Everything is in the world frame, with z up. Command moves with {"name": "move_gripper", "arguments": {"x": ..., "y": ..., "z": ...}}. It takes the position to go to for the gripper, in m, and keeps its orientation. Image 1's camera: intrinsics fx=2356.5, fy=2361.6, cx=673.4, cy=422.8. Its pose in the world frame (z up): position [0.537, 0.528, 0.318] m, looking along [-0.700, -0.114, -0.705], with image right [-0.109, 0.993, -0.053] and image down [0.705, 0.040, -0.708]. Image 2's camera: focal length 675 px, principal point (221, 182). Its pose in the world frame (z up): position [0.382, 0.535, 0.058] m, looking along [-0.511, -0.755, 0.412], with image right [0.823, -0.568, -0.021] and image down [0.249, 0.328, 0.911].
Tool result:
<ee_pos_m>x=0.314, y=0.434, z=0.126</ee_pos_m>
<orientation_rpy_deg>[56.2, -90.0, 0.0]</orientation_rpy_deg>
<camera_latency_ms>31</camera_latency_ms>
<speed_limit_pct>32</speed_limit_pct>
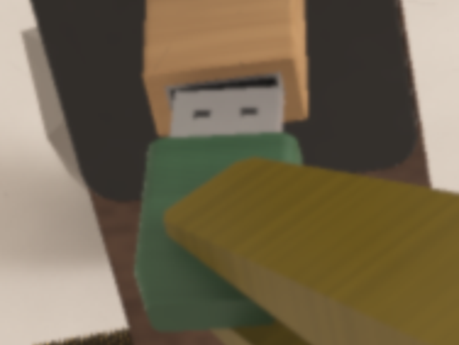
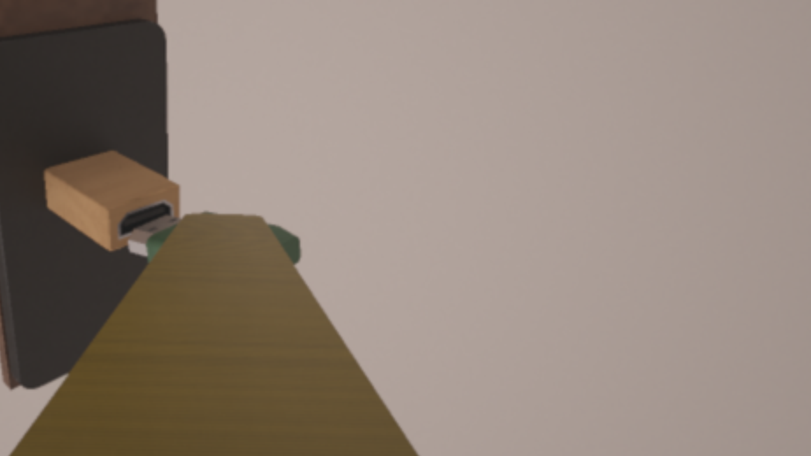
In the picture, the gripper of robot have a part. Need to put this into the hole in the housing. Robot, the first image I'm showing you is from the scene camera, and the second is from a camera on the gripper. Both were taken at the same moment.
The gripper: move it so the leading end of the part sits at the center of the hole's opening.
{"name": "move_gripper", "arguments": {"x": 0.311, "y": 0.432, "z": 0.124}}
